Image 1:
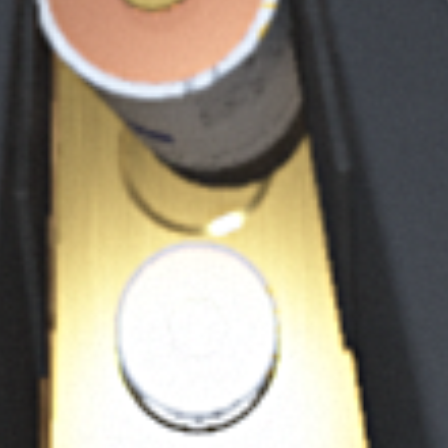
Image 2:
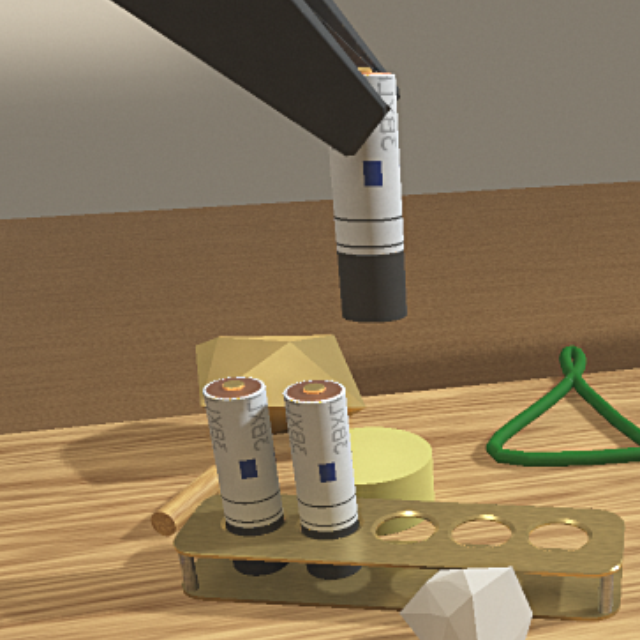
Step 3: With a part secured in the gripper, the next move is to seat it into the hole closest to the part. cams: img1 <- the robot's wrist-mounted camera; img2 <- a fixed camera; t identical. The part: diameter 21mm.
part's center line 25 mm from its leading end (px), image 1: (204, 61)
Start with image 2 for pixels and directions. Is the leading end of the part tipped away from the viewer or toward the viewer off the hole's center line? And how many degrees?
5° toward
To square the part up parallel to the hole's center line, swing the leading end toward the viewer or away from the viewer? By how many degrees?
5° away
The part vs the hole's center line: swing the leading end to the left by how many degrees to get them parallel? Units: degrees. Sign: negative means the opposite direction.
-1
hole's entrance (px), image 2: (405, 527)
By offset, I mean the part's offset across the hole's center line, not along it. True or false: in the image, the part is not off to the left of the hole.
False
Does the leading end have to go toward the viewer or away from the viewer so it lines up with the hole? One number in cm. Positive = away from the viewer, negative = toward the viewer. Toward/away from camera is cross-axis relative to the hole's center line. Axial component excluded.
0.2
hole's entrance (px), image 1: (197, 152)
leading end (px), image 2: (374, 316)
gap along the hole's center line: 7.9 cm
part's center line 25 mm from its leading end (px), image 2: (369, 235)
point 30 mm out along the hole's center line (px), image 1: (196, 123)
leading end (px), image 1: (224, 97)
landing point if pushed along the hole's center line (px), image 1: (218, 180)
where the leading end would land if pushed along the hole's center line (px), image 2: (392, 531)
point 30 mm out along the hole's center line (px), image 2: (399, 452)
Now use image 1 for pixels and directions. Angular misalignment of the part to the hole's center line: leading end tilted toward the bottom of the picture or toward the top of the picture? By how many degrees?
0°
